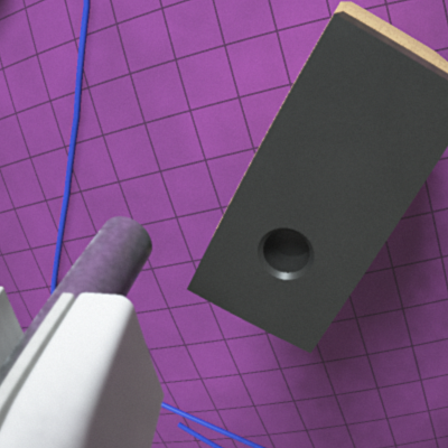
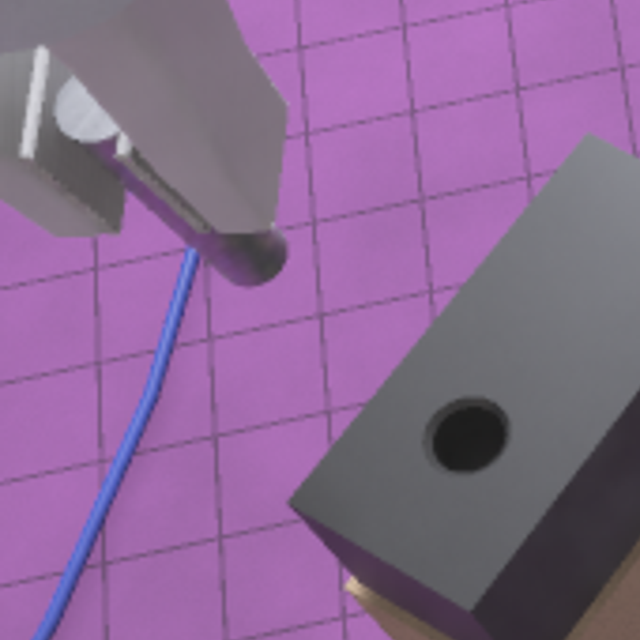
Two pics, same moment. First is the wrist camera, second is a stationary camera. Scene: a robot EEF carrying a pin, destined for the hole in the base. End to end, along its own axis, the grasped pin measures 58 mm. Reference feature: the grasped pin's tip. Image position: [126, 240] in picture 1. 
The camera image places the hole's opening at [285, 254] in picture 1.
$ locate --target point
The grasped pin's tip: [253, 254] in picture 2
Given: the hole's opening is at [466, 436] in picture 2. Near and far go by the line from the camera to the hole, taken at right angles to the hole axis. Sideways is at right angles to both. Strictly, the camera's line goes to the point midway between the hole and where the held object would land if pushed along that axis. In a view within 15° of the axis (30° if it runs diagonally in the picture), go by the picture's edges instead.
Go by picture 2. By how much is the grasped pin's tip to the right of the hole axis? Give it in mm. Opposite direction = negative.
-10.6
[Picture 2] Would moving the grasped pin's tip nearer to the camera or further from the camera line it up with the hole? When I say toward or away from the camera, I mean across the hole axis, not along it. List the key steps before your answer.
Picture 2: tip at [253, 254], hole at [466, 436]
Picture 1: tip at [126, 240], hole at [285, 254]
Let g be the gap along the axis, d the offset away from picture 2's camera, and s the offset to the right in picture 2
s ≈ -10.6 mm
In picture 2 it looks 44.0 mm out along the axis: 0.51 g + 0.86 d + 0.02 s = 44.0
In picture 1 it looks 8.7 mm out along the axis: 0.47 g - 0.46 d - 0.76 s = 8.7
Solving: g = 32.7 mm, d = 32.0 mm
Answer: Nearer
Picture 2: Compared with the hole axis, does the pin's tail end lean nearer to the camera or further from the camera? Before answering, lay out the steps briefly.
If it were straight, the pin would be seen about 37° from end-on
It's seen about 31° from end-on
Its tail end leans 37 - 31 = 6° nearer to the camera, so its tip points further from the camera
Answer: Nearer
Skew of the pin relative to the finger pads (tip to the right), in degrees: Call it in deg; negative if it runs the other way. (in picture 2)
0
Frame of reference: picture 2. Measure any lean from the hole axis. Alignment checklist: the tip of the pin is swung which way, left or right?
right
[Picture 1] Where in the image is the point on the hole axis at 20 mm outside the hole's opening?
[273, 292]
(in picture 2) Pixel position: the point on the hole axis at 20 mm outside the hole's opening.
[431, 385]
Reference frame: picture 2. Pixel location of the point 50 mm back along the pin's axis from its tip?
[120, 127]
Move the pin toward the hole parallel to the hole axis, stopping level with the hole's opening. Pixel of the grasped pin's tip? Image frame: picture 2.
[322, 345]
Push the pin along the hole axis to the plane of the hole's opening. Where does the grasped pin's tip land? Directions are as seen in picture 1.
[176, 188]
